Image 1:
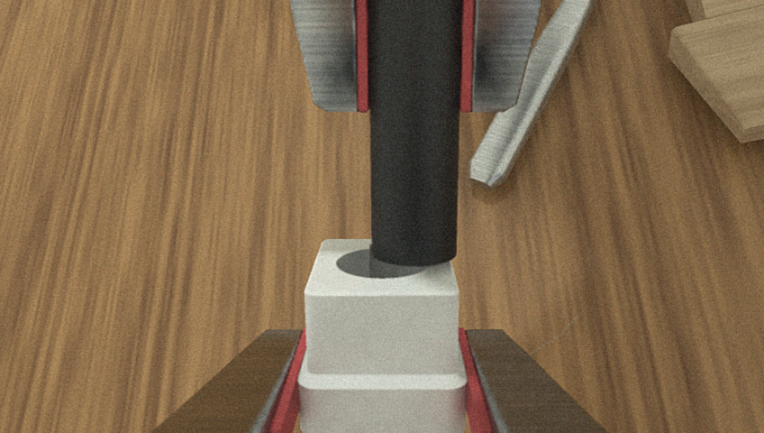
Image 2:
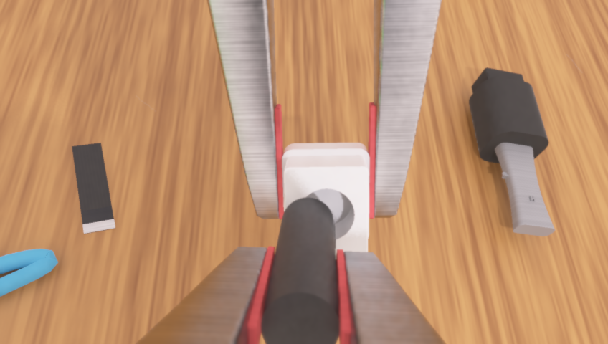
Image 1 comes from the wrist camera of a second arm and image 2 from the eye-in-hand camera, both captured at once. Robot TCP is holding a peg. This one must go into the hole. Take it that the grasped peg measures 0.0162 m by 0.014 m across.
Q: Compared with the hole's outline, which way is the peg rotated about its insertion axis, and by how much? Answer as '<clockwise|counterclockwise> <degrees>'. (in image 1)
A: clockwise 3
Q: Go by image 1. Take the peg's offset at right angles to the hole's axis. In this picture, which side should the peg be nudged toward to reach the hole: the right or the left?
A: It should be nudged toward the left.
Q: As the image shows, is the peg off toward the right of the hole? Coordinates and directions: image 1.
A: Yes
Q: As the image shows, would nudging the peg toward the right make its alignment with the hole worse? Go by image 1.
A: Yes
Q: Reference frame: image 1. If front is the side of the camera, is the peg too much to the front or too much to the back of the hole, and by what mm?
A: Too much to the back, 1.4 mm.
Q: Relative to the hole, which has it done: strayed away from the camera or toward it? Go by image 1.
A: away
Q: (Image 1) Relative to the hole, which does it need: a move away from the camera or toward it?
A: toward
